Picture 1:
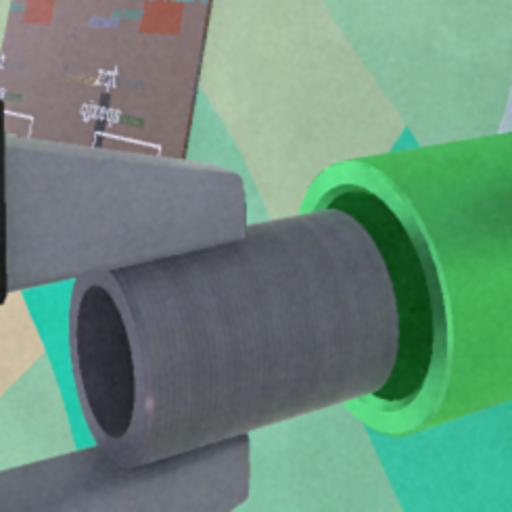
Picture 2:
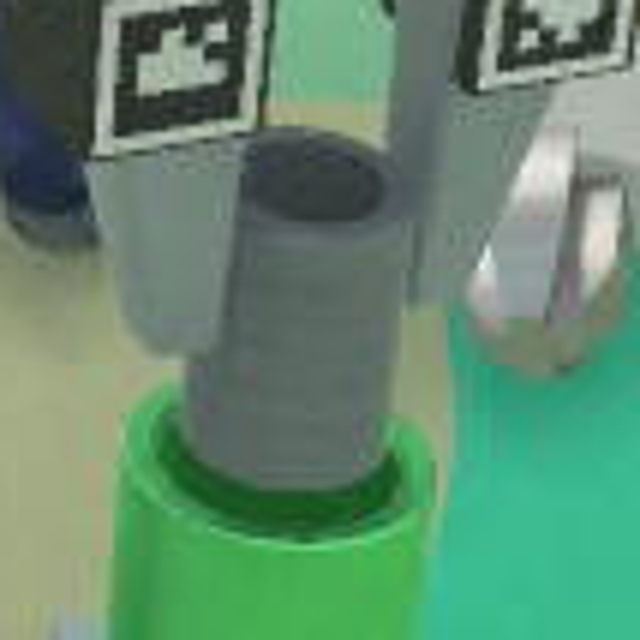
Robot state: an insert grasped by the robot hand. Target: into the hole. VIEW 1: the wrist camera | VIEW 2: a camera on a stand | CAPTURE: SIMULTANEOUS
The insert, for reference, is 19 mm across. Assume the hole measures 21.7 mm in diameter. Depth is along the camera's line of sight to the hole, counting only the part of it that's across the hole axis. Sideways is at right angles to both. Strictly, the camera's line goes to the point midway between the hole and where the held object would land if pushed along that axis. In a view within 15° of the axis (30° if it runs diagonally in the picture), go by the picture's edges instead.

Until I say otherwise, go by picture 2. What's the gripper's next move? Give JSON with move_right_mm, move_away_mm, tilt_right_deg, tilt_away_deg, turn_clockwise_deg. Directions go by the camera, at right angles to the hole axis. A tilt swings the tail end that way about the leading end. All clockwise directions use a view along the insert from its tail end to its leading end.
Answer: {"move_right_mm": 0.0, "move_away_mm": 0.0, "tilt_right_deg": 0, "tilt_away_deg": 0, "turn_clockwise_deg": 0}
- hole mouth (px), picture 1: (362, 295)
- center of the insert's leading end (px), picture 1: (343, 300)
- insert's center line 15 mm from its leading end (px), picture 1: (220, 331)
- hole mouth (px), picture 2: (281, 452)
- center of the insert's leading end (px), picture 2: (283, 430)
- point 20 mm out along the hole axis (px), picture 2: (300, 274)
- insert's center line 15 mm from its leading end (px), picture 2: (297, 296)
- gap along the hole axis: 3 mm
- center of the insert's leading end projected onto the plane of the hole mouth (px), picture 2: (281, 452)
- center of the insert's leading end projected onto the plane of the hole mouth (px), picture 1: (362, 295)
